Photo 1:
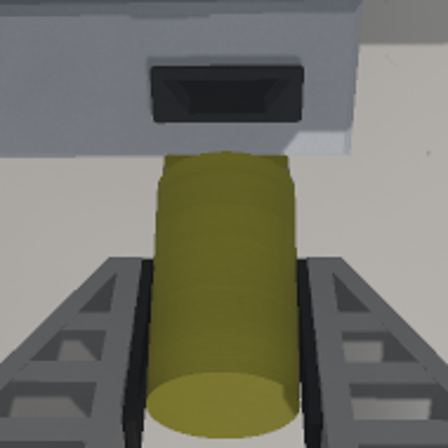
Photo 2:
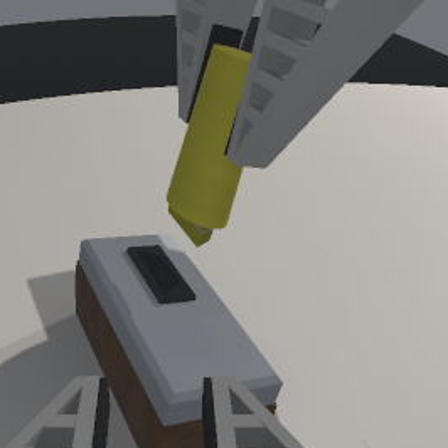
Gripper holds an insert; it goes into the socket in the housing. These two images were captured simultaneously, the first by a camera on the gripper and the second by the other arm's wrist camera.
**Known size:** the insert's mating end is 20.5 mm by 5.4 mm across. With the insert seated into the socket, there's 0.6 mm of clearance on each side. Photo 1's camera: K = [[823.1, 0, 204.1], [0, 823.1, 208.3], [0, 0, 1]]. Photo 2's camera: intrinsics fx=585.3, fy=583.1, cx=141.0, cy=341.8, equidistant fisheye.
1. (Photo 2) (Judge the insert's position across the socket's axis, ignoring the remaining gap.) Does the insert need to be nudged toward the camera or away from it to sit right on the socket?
Toward it

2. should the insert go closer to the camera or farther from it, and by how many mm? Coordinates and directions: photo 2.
closer to the camera, 3.2 mm

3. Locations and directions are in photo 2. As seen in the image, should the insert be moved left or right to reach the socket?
Left

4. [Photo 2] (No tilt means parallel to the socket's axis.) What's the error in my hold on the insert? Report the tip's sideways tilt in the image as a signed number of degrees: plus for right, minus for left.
-4°

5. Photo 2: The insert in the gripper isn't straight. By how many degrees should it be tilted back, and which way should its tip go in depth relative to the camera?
2°, tip away from the camera
